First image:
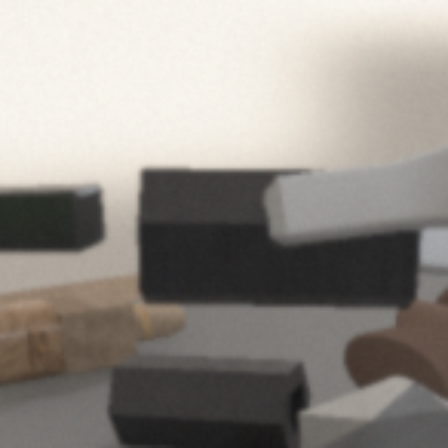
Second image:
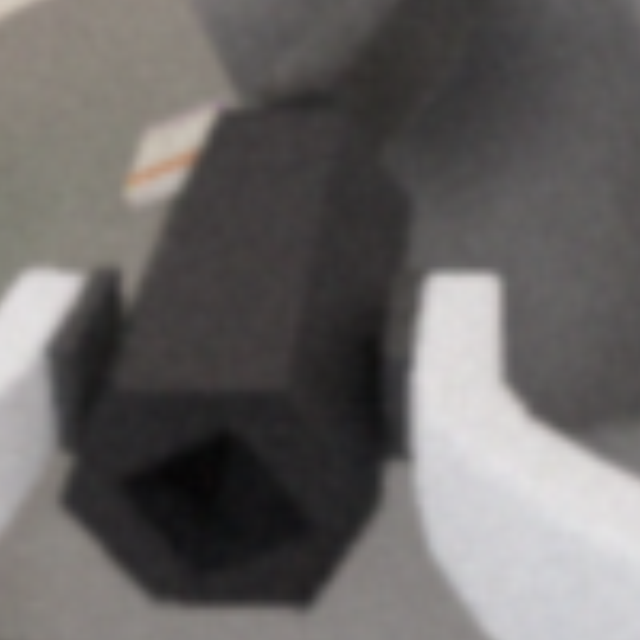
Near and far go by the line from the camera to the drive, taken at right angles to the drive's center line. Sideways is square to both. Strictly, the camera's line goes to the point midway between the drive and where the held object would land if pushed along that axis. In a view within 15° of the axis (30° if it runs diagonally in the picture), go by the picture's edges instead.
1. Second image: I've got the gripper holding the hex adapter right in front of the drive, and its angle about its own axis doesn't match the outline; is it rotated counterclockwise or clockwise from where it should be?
It's rotated 9° counterclockwise from where it should be.
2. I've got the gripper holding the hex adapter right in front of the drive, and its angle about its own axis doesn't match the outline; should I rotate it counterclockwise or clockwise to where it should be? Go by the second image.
Rotate it 9° clockwise.
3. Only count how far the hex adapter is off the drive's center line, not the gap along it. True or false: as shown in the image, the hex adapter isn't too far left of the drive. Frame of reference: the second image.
True
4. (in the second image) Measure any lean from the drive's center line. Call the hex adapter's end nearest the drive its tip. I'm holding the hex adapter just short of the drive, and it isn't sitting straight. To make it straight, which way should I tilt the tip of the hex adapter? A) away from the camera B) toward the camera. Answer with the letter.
B
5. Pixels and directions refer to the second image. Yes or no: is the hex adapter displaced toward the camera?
No
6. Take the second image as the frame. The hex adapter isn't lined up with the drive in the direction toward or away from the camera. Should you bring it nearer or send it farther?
Nearer
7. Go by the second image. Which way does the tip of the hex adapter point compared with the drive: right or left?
Left
